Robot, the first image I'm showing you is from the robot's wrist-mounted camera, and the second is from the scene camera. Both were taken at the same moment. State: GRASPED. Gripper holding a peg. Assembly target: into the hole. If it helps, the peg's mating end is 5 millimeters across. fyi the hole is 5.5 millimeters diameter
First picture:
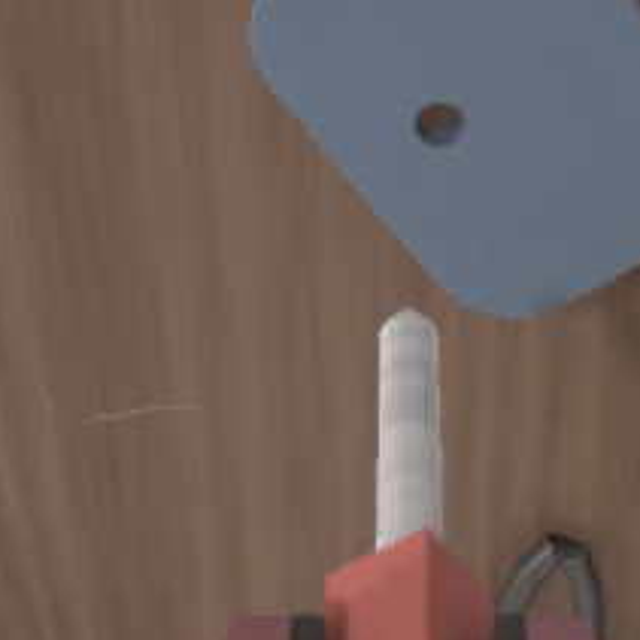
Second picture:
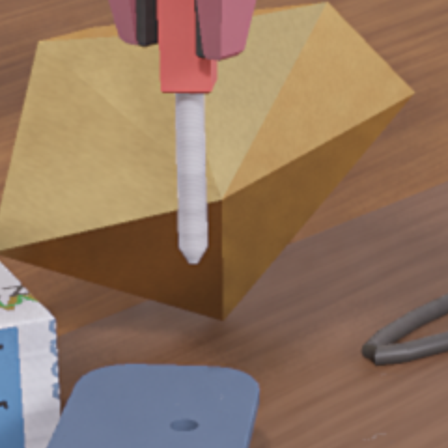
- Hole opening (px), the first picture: x=440, y=124
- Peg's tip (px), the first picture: x=409, y=315
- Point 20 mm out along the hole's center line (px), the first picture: x=443, y=231
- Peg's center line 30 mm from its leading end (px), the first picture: x=410, y=562
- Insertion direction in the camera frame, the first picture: [0.00, -0.63, 0.78]
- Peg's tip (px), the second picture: x=193, y=261
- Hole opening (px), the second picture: x=184, y=425
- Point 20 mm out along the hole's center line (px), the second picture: x=181, y=326
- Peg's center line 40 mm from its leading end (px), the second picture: x=188, y=41
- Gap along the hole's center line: 33.3 mm
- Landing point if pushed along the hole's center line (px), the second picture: x=197, y=430
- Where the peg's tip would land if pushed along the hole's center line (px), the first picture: x=408, y=124
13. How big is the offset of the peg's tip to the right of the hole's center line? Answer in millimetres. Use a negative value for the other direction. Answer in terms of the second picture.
2.4
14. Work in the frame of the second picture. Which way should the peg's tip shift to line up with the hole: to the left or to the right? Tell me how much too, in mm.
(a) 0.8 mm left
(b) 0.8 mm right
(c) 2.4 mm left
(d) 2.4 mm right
c
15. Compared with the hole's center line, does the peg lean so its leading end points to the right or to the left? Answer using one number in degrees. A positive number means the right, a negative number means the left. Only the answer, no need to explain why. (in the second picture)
0.1
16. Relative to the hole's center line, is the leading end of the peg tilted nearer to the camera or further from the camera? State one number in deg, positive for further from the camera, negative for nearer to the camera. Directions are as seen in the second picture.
-0.1
